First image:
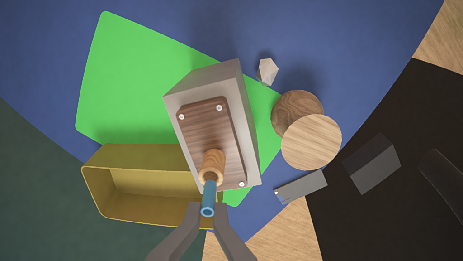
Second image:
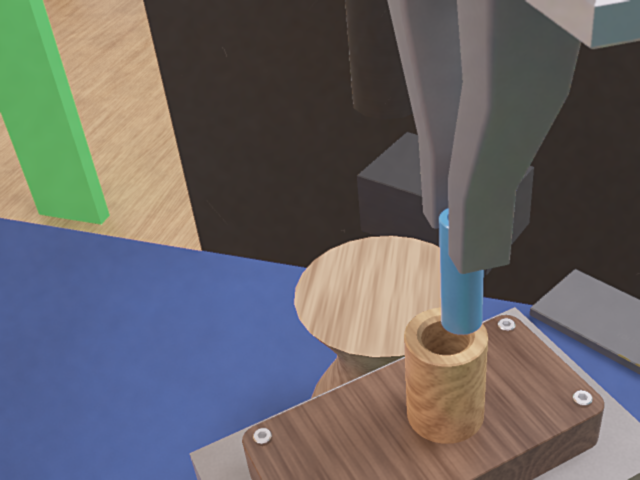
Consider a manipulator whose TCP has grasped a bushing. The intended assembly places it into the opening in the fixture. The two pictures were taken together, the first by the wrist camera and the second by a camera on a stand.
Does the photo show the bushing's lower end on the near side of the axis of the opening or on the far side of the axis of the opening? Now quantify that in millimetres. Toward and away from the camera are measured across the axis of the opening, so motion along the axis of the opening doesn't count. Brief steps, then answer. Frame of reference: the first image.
The first image: tip at [210, 184], opening at [210, 178]
The second image: tip at [461, 321], opening at [445, 334]
Let g be the gap along the axis, d the offset away from the first image's camera, and s the offset to the right in the first image
s ≈ 1.1 mm
In the first image it looks 5.1 mm out along the axis: 0.62 g + 0.78 d = 5.1
In the second image it looks 3.9 mm across the axis (right is positive): 0.99 d - 0.13 s = 3.9
Solving: g = 3.1 mm, d = 4.1 mm
Answer: 4.1 mm to the far side

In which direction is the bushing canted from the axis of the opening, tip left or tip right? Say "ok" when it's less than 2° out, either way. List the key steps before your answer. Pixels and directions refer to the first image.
Tip at [210, 184]
30 mm back along its center line: [207, 211]
If it were straight, that would be at [205, 211]
The difference has a component of 2.1 px right
At about 1.44 px/mm, that's 2.1 / 1.44 = 1.5 mm
Its tail end leans asin(1.5 / 30) = 3° that way, so its tip points left
Answer: Left
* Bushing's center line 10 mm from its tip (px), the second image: [461, 289]
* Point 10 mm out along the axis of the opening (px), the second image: [445, 304]
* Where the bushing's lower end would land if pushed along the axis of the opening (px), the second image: [461, 330]
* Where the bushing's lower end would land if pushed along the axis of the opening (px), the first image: [211, 182]
